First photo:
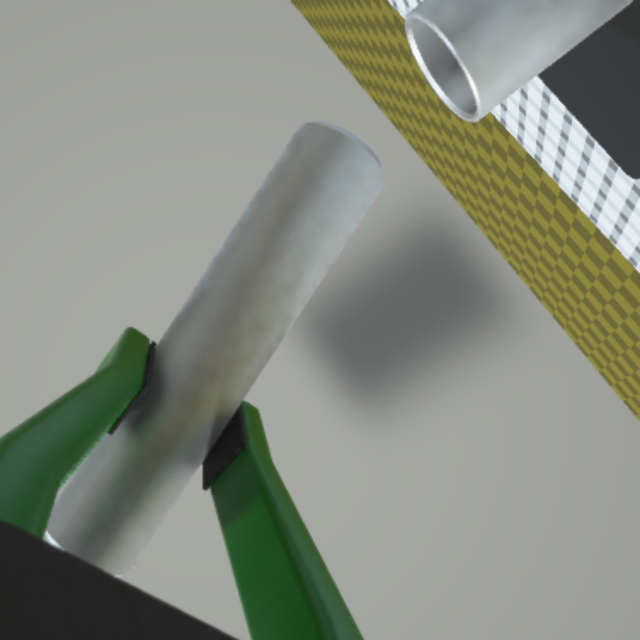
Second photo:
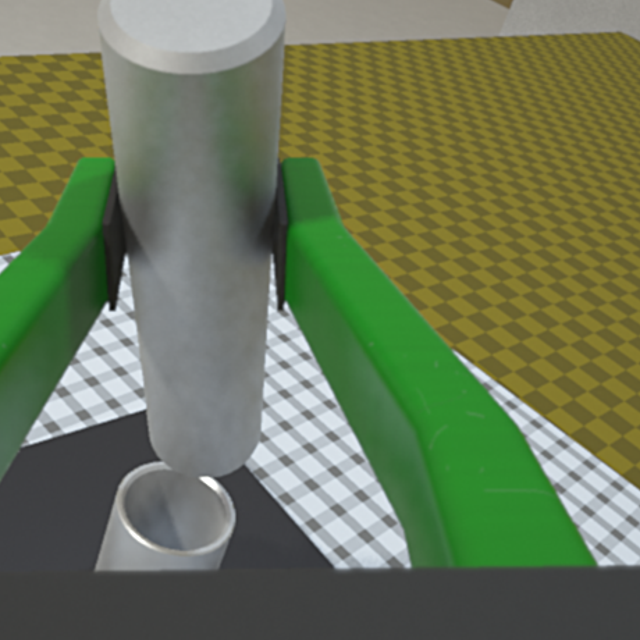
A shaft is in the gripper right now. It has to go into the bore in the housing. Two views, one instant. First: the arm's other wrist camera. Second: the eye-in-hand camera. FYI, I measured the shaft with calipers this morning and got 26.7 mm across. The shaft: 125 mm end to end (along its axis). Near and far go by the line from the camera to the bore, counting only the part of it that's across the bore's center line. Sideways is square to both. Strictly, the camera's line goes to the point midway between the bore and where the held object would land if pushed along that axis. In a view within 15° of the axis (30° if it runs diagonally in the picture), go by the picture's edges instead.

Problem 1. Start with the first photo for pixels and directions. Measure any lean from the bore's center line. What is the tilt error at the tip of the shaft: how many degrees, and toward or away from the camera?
17° away from the camera
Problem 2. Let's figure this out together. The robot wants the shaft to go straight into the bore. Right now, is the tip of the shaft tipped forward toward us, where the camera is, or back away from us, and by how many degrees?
Back away from us, 17 degrees.
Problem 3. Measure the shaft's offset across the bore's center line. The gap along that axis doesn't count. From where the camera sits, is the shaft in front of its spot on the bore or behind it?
in front
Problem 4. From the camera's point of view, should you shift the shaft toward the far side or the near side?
The far side
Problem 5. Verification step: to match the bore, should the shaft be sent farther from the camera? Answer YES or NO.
YES
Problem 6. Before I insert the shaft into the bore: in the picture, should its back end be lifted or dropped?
Lifted
